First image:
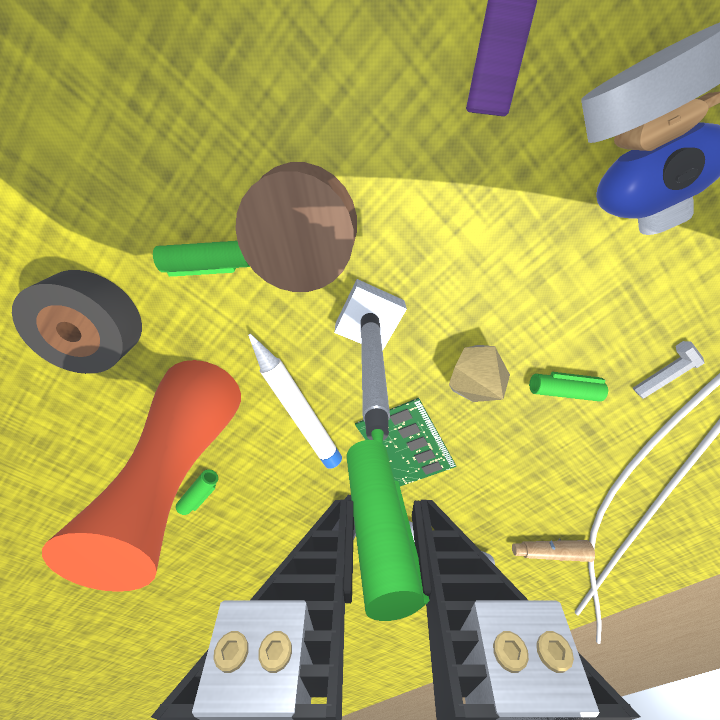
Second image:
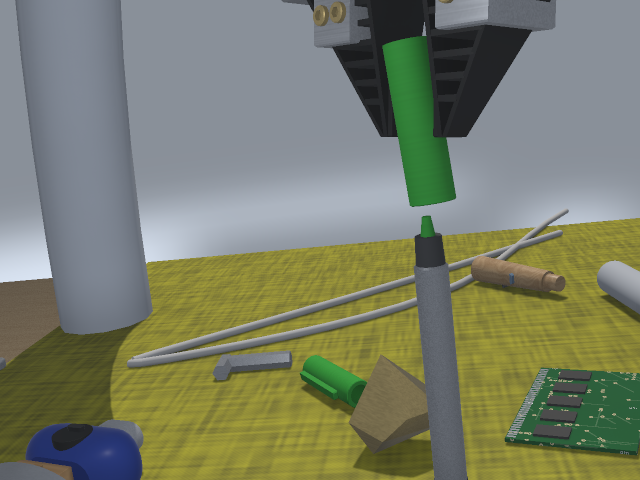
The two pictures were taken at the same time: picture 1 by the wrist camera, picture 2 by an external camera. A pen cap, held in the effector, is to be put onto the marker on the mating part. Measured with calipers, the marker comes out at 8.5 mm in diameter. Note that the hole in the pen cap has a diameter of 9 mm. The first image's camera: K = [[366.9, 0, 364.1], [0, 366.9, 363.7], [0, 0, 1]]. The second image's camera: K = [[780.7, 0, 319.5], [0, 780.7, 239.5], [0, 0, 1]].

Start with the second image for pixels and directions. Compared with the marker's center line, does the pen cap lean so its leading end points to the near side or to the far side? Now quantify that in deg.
5 degrees to the near side
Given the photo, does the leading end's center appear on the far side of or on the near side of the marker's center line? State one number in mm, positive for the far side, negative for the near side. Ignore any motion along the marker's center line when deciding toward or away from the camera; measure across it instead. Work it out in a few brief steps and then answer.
The second image: leading end at (433, 202), marker at (426, 216)
The first image: leading end at (366, 454), marker at (378, 445)
Let g be the gap along the axis, d the offset away from the second image's camera, and s the offset to the right in the second image
s ≈ 2.2 mm
In the second image it looks 3.7 mm out along the axis: 0.98 g + 0.19 d = 3.7
In the first image it looks -3.8 mm across the axis (right is positive): 0.68 d - 0.74 s = -3.8
Solving: g = 4.4 mm, d = -3.2 mm
Final answer: -3.2
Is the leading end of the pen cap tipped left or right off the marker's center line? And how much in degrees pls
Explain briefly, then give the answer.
Leading end at (433, 202)
30 mm back along its center line: (414, 93)
If it were straight, that would be at (423, 92)
The difference has a component of 8.4 px left
At about 3.75 px/mm, that's 8.4 / 3.75 = 2.2 mm
Its tail end leans asin(2.2 / 30) = 4° that way, so its leading end points right
Final answer: 4 degrees right
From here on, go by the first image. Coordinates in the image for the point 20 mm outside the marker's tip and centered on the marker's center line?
(381, 497)
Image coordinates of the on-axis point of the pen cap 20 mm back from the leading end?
(376, 509)
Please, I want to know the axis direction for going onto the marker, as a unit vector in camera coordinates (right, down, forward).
[-0.02, -0.54, 0.84]
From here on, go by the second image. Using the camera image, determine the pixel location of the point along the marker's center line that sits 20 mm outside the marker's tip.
(419, 145)
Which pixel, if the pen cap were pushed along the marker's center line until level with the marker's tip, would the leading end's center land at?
(434, 217)
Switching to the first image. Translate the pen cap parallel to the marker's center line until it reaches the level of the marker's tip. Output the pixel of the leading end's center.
(366, 444)
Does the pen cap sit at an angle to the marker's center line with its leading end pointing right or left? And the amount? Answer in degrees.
7 degrees left
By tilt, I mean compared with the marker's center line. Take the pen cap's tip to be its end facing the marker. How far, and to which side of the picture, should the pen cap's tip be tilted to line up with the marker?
7° to the right
